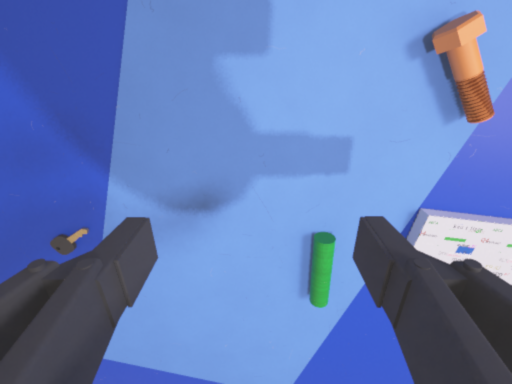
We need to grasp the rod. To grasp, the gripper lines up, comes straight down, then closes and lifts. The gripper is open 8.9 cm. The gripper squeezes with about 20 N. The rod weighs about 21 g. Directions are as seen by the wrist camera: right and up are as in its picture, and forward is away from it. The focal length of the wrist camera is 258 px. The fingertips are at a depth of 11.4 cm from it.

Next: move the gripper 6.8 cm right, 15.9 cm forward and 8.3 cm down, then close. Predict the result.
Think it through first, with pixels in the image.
Open fingertips: (277, 289) and (362, 289)
Their height above the table: 0.4 cm
Way in: clear.
The fingers overlap it by 1.6 cm from their tips.
Width at the pads: 1.9 cm
Once gripped, the pads press on it head-on.
Weight: about 21 g
Center of mass: (321, 271), 3.2 cm horizontally from the middle of where it's gripped
The pads can hold that.
Answer: It's held firmly, and lifts cleanly.
